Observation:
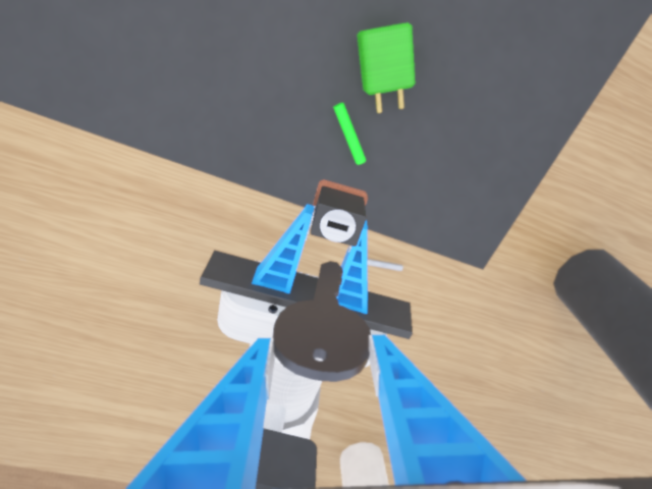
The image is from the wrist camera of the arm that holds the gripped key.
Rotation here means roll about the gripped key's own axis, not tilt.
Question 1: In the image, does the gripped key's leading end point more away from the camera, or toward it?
away
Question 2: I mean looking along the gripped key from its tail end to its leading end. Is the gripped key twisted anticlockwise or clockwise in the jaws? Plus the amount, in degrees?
10 degrees clockwise
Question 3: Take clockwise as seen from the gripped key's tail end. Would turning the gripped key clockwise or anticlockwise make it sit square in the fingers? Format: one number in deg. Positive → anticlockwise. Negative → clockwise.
10
